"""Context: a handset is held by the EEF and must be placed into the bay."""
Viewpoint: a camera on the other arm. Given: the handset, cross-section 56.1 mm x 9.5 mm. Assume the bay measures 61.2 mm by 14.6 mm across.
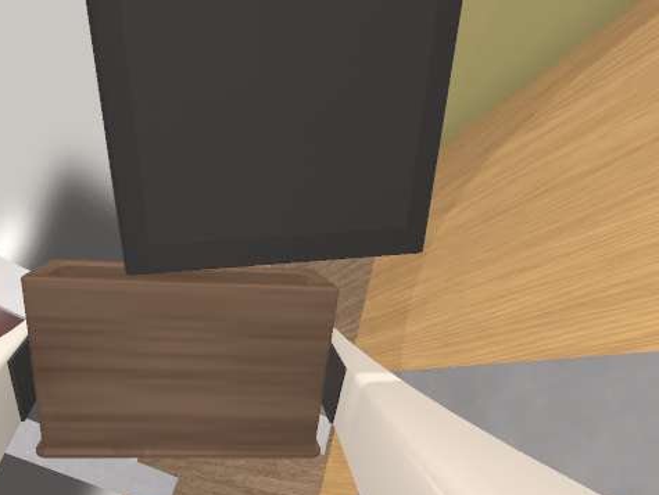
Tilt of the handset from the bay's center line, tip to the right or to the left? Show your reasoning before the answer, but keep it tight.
Tip at [275, 258]
30 mm back along its center line: [277, 74]
If it were straight, that would be at [292, 77]
The difference has a component of 16.6 px to the left
At about 6.09 px/mm, that's 16.6 / 6.09 = 2.7 mm
Its rear end leans asin(2.7 / 30) = 5° that way, so its tip points to the right
So: right
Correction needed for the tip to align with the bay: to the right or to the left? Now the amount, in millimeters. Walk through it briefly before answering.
Tip at [275, 258], bay at [186, 272]
Gap along the axis ≈ 7.1 mm
Pushed straight in, it lands at [271, 294]
Its miss has a component of 86.0 px to the right
Scale that way ≈ 4.61 px/mm
Offset = 86.0 / 4.61 = 18.7 mm
So: left, 18.7 mm
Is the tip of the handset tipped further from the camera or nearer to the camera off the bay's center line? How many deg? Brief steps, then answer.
If it were straight, the handset would be seen about 81° from end-on
It's seen about 77° from end-on
Its rear end leans 81 - 77 = 4° nearer to the camera, so its tip points further from the camera
So: further, 4°
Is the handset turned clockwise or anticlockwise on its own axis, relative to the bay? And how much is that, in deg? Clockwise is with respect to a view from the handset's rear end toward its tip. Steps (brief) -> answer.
Across its tip, its midline runs from [126, 269] to [411, 248]
Matched to the bay, that would run from [128, 266] to [418, 250]
So it's rolled about 5° anticlockwise
So: anticlockwise, 5°
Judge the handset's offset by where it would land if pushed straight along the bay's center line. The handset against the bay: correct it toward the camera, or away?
away
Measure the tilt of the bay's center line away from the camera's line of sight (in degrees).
78°
